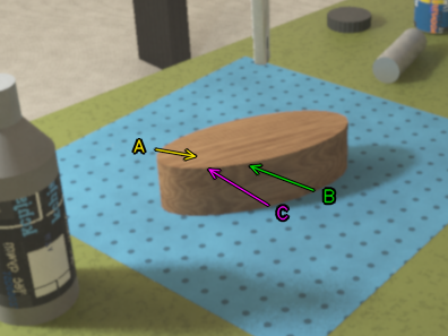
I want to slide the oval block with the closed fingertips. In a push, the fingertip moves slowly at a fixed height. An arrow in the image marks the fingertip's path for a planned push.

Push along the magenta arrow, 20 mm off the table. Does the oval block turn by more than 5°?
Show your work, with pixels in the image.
The push goes from [268, 205] to [209, 169].
In the image, it goes mostly left.
The center of mass is at [255, 161].
The push's line passes below the center of mass.
Pushing left, below the center of mass, turns it clockwise.
Answer: Yes
